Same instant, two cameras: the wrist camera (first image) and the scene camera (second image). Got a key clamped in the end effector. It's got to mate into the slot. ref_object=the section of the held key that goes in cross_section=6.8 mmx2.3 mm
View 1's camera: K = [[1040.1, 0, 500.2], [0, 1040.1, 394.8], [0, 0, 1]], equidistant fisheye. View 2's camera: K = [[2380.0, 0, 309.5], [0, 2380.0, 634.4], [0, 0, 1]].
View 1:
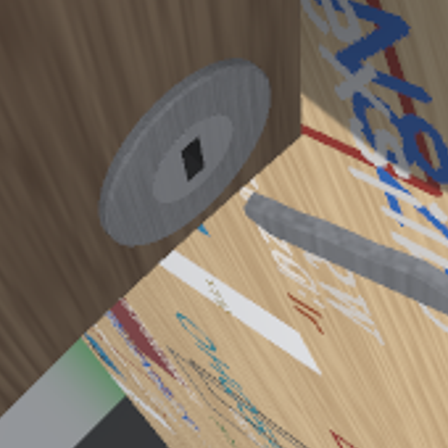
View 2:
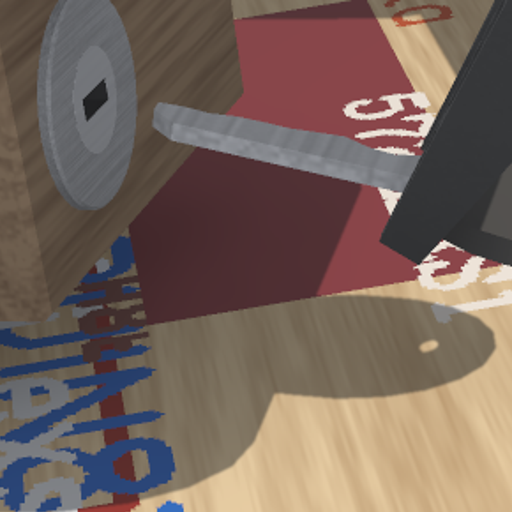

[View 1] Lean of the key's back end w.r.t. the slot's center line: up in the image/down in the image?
Up
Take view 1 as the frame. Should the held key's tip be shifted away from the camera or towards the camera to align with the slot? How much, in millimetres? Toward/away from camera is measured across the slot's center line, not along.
Towards, 2.1 mm
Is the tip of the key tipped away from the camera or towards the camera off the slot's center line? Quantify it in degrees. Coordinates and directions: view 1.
0°
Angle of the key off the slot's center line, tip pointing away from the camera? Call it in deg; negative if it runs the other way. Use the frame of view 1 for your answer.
0
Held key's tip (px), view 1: (249, 203)
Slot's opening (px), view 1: (193, 159)
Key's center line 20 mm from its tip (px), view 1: (401, 271)
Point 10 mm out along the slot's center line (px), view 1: (251, 210)
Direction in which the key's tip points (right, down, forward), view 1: [-0.90, -0.42, 0.07]
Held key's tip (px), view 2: (155, 114)
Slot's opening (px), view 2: (95, 99)
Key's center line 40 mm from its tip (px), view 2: (480, 188)
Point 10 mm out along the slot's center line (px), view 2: (171, 99)
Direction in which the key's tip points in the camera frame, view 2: [-0.97, -0.24, 0.10]
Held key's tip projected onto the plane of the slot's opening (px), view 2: (91, 114)
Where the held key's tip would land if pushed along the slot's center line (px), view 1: (201, 161)
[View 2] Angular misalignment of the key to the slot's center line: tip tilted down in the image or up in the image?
Up
